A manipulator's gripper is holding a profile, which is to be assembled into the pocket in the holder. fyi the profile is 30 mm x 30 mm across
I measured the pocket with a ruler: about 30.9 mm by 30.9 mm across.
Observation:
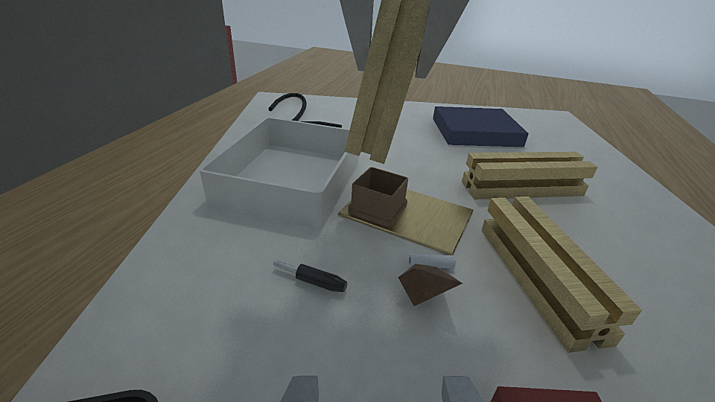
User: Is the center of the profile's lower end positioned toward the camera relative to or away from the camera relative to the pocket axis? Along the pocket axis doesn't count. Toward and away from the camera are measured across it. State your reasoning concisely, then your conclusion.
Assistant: Lower end at (368, 149), pocket at (380, 180)
Gap along the axis ≈ 22.1 mm
Pushed straight in, it lands at (365, 175)
Its miss has a component of 4.1 px away from the camera
Scale that way ≈ 0.64 px/mm
Offset = 4.1 / 0.64 = 6.4 mm
So: Away

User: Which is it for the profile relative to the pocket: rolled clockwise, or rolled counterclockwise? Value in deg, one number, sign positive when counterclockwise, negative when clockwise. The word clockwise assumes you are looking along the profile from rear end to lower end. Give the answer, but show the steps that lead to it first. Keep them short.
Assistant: Across its lower end, its midline runs from (349, 143) to (387, 155)
Matched to the pocket, that would run from (350, 142) to (385, 157)
So it's rolled about 15° counterclockwise
So: 15

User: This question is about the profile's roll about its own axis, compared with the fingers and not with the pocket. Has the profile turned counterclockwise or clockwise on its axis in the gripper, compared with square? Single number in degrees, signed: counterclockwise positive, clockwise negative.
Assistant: -5

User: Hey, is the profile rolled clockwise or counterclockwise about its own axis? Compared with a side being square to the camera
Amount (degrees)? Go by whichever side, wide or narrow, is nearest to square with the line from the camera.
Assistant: Clockwise, 4°

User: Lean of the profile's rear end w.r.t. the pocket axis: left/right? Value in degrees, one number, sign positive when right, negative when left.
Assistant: 10

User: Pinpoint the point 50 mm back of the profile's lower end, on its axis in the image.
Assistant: (386, 84)

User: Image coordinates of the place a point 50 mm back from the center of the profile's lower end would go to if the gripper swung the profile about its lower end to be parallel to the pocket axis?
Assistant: (373, 82)
